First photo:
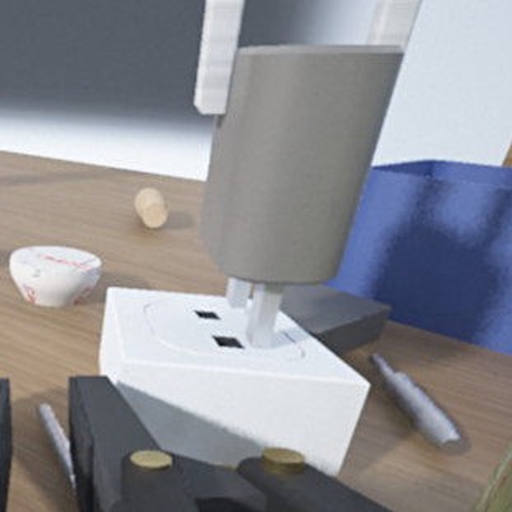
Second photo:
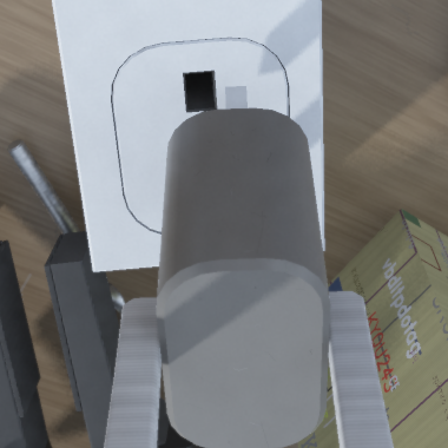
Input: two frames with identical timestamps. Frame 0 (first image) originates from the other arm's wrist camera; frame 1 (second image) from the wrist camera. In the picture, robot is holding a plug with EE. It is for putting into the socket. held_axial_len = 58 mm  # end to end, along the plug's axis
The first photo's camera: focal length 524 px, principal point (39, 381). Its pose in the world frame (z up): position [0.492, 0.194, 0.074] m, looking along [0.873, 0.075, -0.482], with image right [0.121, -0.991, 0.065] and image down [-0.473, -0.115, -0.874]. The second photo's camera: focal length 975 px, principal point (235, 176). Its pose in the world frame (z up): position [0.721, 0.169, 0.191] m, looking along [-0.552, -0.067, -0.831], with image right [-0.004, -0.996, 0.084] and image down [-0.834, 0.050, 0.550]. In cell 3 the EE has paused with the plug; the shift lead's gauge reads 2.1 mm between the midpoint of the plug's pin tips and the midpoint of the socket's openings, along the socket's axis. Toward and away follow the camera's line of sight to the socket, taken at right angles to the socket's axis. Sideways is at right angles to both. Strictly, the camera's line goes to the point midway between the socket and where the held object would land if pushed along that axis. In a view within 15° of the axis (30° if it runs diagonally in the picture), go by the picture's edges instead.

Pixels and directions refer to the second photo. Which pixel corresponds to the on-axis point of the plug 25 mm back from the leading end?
(240, 226)

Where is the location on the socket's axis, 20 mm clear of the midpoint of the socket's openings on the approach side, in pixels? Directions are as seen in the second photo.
(209, 191)

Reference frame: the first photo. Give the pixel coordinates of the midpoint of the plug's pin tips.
(245, 322)

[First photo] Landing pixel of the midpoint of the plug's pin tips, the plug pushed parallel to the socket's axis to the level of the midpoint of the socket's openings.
(243, 330)

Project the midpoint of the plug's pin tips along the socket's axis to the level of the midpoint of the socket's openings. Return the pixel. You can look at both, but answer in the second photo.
(237, 141)

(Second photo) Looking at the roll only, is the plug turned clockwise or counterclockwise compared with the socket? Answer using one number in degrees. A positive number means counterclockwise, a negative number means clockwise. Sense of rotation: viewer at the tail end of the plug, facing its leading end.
-1

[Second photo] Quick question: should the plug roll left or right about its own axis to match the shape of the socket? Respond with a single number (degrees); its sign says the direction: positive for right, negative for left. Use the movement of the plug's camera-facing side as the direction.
-1

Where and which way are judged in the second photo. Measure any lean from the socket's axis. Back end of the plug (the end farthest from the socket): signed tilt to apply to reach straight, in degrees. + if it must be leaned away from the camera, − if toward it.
-7°

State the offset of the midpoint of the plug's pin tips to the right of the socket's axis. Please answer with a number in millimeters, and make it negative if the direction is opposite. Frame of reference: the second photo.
6.5

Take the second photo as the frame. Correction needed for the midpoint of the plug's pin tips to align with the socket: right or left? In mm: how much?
6.5 mm left

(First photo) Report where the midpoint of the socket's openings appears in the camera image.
(216, 327)

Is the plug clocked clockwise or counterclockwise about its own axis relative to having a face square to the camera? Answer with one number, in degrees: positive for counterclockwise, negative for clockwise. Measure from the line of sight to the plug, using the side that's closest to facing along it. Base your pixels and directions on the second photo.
0

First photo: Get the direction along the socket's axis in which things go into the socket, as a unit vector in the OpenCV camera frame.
[-0.07, 0.91, 0.41]

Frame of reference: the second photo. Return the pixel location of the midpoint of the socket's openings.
(204, 142)

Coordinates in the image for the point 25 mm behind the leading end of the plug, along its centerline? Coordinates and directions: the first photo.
(267, 221)

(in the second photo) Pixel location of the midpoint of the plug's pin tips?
(237, 146)

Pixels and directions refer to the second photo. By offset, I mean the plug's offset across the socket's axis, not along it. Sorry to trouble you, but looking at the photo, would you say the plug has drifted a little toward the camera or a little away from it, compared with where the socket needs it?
away

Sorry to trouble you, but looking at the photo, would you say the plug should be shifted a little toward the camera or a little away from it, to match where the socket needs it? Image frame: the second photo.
toward
